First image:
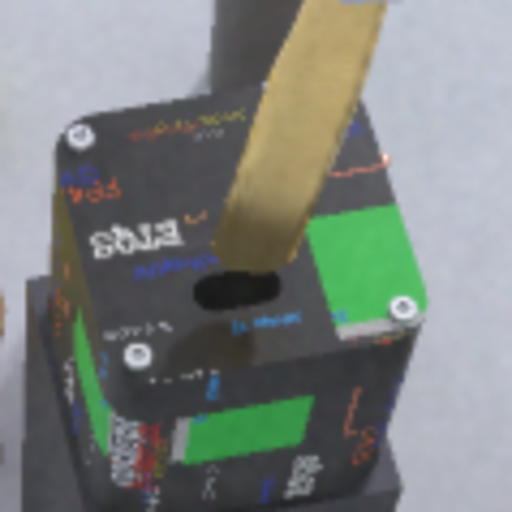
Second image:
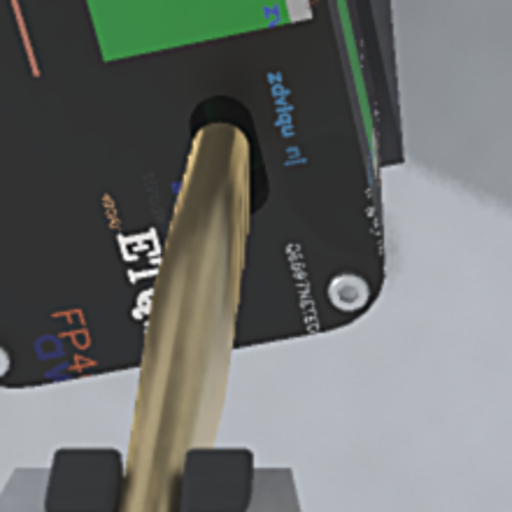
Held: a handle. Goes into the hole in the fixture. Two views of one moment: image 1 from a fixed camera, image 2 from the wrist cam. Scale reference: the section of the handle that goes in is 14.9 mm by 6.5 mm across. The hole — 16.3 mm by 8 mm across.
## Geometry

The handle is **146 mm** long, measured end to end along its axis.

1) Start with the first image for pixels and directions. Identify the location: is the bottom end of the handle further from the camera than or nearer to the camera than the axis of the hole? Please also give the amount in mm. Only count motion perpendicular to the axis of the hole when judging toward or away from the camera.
further, 0.5 mm
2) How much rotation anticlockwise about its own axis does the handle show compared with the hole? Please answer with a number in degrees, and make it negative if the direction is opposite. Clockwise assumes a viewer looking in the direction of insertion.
-13
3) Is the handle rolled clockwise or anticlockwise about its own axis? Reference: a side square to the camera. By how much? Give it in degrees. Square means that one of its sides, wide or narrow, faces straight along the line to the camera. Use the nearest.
anticlockwise, 19 deg
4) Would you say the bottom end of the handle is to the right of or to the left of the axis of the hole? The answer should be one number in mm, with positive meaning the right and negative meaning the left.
1.0
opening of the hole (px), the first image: [237, 289]
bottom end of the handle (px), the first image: [248, 262]
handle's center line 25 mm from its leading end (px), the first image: [278, 183]
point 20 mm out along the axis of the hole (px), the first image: [248, 227]
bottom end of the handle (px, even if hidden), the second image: [222, 174]
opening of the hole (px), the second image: [229, 157]
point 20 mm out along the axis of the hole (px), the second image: [218, 223]
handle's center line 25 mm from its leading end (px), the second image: [209, 242]
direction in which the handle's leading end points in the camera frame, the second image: [0.01, -0.33, 0.94]
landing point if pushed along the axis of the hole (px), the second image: [227, 148]
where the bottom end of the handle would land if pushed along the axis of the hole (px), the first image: [243, 287]
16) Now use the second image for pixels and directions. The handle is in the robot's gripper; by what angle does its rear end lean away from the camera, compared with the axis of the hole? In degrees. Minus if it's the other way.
-6
